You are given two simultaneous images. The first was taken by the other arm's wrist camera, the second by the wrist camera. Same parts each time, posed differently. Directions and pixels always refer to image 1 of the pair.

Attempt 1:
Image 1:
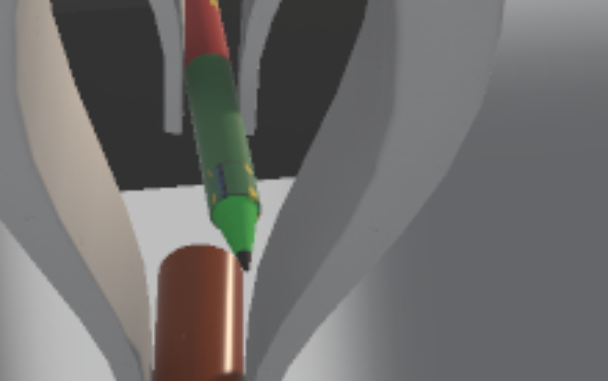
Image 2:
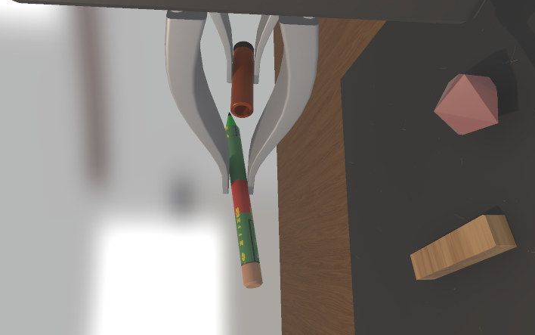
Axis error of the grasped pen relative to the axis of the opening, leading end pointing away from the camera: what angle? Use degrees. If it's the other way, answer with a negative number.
3
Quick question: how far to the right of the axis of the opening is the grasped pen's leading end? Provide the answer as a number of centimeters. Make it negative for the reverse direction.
0.73
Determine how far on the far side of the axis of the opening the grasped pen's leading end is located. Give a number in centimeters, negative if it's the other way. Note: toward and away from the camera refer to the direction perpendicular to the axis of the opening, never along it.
0.04
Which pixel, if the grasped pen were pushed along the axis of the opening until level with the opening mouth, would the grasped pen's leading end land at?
(246, 277)
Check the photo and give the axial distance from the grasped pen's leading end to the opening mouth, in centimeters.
0.16

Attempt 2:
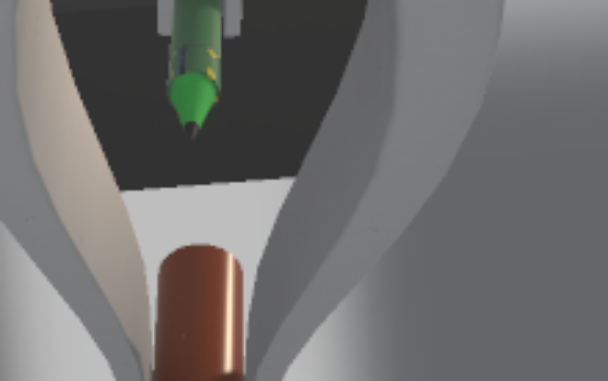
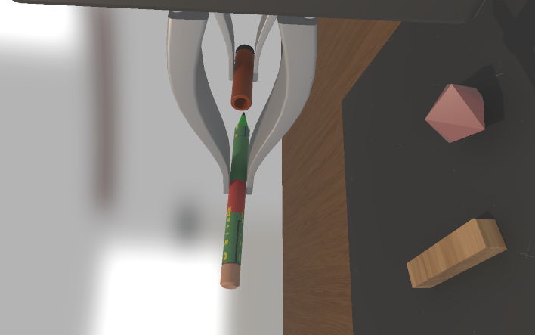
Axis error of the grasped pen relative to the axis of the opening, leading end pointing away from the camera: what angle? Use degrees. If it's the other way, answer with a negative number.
-2
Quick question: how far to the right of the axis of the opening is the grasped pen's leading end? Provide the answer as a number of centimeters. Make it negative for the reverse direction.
-0.24
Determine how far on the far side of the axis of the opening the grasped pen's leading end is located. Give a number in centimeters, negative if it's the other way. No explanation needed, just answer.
-1.13
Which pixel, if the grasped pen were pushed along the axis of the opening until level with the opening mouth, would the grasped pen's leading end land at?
(187, 219)
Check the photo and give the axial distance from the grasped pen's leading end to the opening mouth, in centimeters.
1.93

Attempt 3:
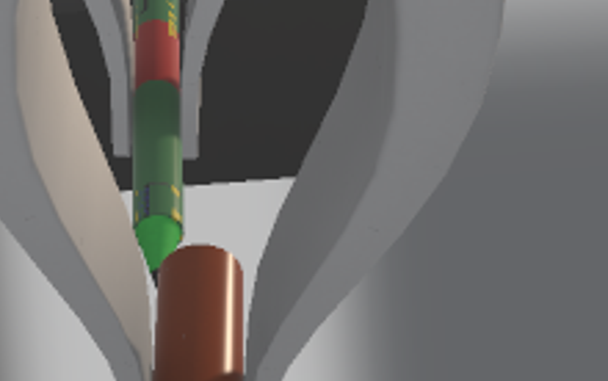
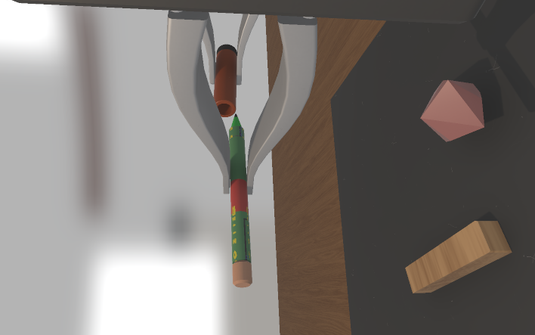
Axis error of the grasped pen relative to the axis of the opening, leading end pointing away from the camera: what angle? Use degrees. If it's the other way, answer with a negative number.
0
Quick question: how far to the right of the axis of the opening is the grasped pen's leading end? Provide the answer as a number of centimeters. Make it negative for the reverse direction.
-0.66
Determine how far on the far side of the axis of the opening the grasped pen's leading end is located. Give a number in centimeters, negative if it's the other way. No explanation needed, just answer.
0.35
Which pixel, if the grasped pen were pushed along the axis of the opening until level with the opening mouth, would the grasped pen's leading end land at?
(158, 289)
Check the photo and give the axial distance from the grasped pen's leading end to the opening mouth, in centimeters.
0.02

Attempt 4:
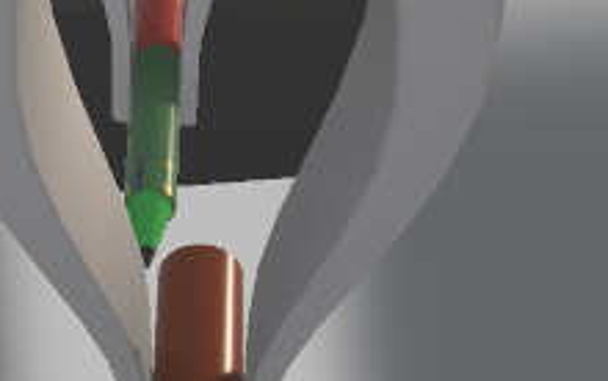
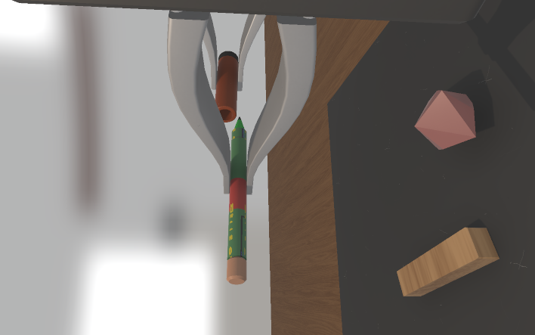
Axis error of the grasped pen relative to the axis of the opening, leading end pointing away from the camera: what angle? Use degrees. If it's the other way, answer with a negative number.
4
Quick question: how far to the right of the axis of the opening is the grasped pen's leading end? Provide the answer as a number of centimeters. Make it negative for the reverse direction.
-0.86
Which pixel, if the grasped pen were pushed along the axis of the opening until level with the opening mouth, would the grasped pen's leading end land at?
(146, 272)
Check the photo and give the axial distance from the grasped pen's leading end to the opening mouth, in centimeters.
0.14

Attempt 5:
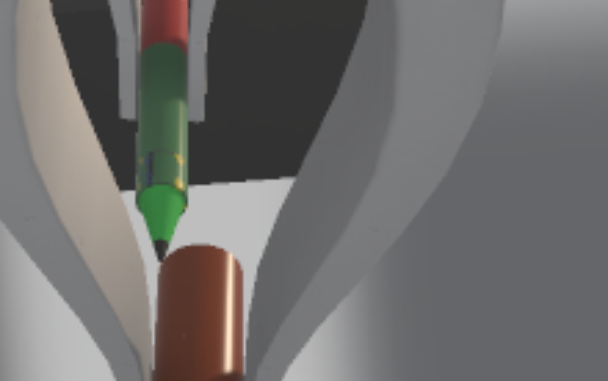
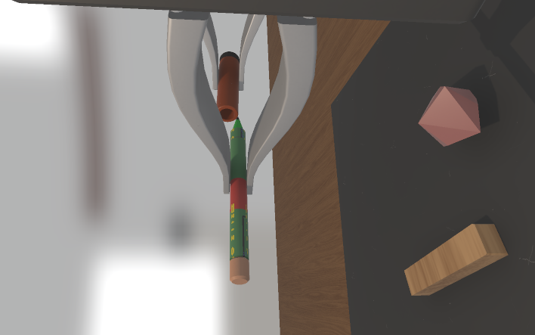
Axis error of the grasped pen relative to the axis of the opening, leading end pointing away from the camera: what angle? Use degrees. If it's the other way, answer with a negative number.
3
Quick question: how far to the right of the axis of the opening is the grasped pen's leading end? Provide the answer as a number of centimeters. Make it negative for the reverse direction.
-0.65
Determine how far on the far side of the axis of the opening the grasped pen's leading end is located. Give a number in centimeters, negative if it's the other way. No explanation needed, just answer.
-0.04
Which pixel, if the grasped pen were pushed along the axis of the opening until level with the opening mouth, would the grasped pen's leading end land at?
(160, 271)
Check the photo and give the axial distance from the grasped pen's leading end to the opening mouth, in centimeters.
0.26
